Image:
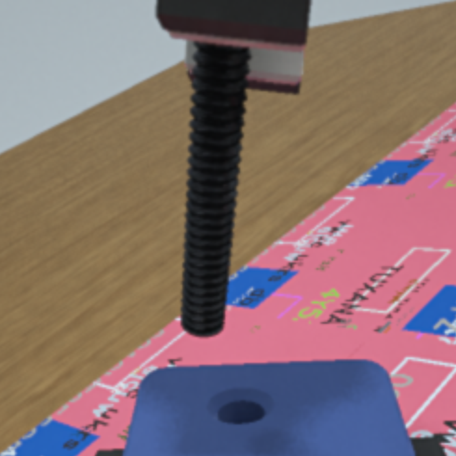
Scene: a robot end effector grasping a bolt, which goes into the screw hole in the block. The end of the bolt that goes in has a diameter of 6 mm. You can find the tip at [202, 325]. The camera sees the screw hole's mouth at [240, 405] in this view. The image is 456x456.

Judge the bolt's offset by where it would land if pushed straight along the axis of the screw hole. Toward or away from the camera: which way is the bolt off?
Away from the camera
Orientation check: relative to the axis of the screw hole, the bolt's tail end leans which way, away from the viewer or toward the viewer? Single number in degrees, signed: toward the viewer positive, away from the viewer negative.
10.9
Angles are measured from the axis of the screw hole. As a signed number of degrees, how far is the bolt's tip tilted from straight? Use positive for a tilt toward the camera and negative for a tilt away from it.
-10.9°
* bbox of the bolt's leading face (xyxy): [180, 312, 223, 338]
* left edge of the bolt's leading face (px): [180, 324]
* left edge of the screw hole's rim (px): [216, 406]
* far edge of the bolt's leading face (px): [202, 312]
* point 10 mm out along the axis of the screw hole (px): [236, 341]
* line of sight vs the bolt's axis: 53.3°
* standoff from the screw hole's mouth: 12.3 mm
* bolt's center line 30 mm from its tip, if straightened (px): [179, 73]
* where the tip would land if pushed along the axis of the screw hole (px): [209, 404]
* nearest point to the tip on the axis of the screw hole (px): [235, 325]
